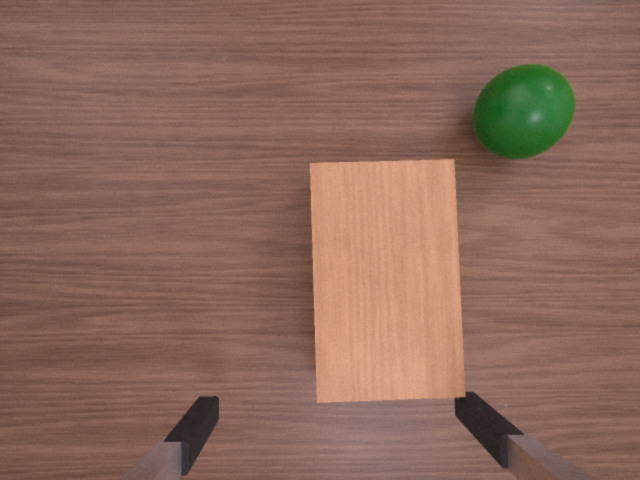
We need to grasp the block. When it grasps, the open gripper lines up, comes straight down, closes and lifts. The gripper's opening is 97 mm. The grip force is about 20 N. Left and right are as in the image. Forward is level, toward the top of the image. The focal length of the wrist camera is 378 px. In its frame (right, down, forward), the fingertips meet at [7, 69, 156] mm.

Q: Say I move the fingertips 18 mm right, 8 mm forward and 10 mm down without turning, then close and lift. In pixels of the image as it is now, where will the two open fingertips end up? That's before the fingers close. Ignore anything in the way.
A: [267, 380] and [486, 376]

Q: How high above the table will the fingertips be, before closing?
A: 9 mm

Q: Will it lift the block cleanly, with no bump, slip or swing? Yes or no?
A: Yes
